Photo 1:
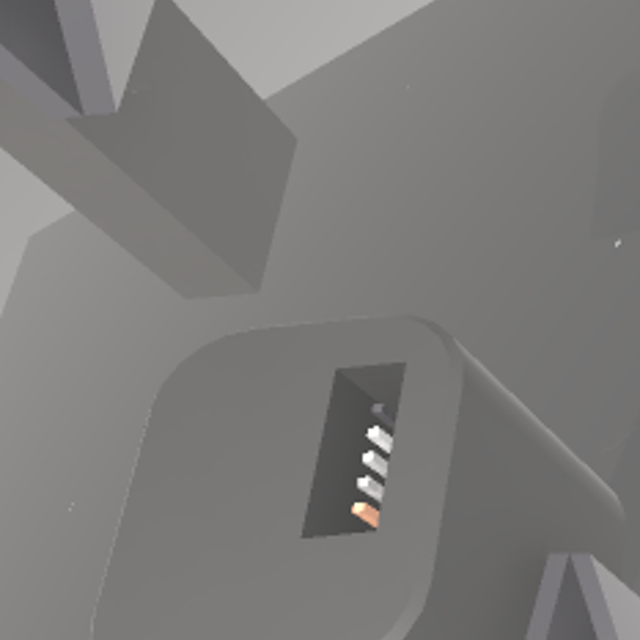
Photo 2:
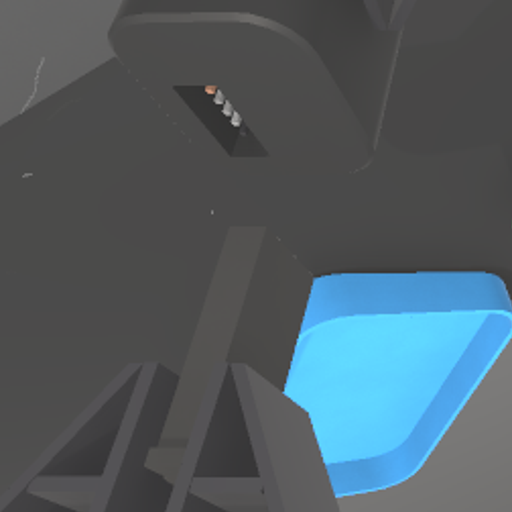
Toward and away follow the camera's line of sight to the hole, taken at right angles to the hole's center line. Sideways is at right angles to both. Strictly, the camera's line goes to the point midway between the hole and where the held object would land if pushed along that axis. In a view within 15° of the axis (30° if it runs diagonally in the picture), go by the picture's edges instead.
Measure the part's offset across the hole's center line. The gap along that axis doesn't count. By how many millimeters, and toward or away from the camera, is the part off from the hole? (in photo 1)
10.5 mm away from the camera.
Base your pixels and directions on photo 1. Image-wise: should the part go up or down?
Down
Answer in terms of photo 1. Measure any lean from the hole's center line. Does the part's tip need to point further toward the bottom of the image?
No
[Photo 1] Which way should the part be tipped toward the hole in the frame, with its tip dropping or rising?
rising
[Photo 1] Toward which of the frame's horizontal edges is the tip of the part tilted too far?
Toward the bottom edge
